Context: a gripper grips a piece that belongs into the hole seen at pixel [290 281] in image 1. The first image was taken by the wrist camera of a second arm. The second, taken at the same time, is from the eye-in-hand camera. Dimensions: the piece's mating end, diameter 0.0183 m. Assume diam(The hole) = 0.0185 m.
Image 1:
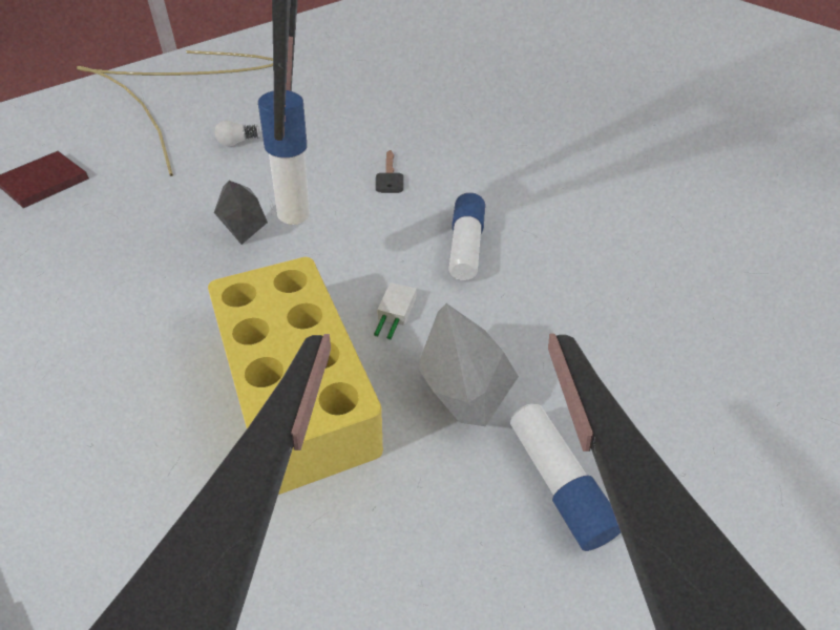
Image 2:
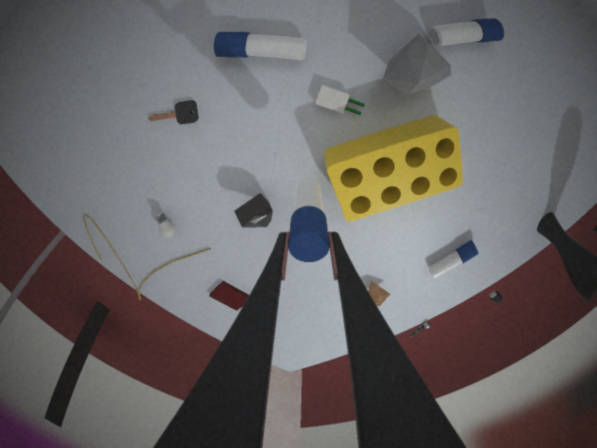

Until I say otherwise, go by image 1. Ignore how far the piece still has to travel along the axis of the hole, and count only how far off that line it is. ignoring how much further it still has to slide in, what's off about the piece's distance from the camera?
it's too far

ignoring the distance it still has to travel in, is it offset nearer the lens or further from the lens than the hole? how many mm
further from the lens, 34.9 mm

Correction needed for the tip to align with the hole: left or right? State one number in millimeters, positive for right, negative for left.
-7.9

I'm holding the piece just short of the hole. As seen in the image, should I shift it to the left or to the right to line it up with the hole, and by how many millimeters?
To the left, 7.9 mm

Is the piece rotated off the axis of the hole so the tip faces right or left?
left

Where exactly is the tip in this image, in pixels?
(294, 216)

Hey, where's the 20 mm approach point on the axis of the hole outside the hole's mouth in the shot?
(285, 253)

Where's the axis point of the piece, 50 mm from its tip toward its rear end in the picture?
(285, 138)

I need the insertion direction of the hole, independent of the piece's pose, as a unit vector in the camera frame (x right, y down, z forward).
[-0.02, 0.68, 0.73]

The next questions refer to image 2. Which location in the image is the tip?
(308, 187)

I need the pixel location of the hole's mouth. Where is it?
(351, 178)

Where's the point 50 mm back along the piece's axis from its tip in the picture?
(308, 225)

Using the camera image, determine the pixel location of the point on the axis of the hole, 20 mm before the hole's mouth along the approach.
(355, 189)

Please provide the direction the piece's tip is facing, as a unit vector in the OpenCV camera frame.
[0.02, -0.57, 0.82]

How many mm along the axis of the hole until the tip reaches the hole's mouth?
16.8 mm

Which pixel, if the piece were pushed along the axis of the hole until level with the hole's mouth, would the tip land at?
(308, 177)

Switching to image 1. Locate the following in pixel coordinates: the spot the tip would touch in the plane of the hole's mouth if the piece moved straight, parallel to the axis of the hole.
(297, 239)
